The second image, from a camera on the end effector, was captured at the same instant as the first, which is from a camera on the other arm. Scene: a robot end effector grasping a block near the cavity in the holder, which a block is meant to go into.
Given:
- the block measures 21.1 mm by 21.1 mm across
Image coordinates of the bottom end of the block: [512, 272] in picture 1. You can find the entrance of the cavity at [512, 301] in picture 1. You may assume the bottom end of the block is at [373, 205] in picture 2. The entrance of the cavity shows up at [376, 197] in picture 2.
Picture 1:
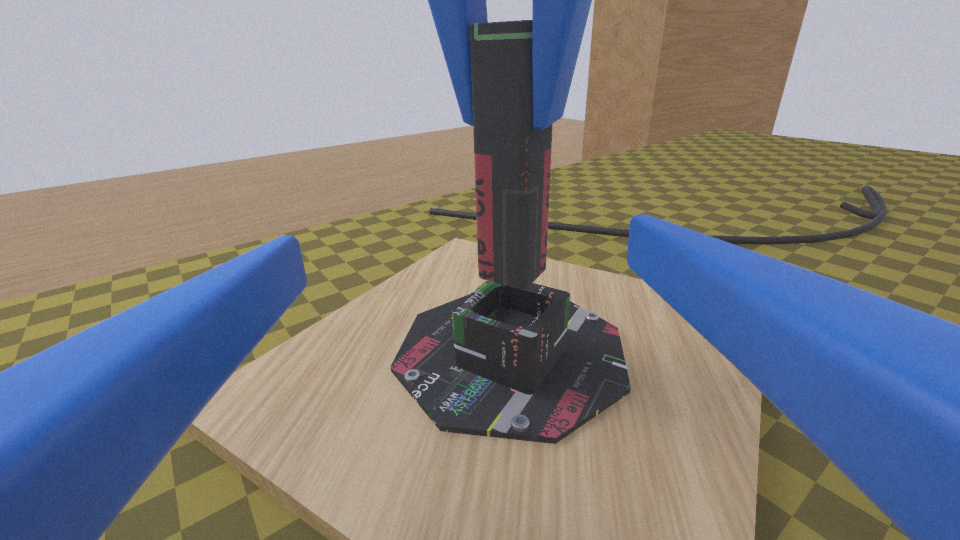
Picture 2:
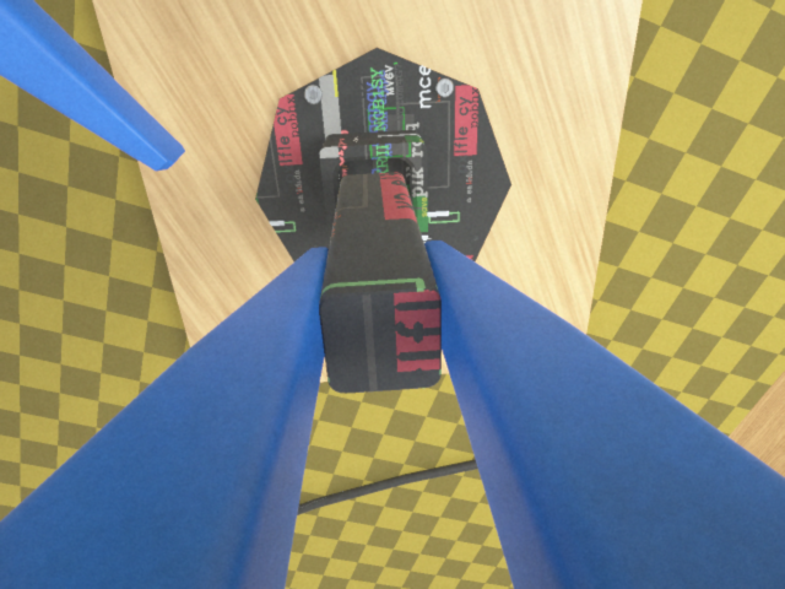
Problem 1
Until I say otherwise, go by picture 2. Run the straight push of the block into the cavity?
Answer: Yes. It's lined up and straight, so push it straight in.
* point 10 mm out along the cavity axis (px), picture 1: [512, 280]
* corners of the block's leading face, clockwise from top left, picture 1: [476, 277], [502, 257], [547, 267], [524, 290]
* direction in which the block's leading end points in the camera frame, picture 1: [0.03, 0.89, 0.46]
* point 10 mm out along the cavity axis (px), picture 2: [376, 206]
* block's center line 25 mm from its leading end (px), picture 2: [375, 230]
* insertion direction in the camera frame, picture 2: [-0.05, -0.46, 0.89]
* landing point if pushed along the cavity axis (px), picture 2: [373, 193]
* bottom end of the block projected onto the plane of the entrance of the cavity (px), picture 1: [512, 304]
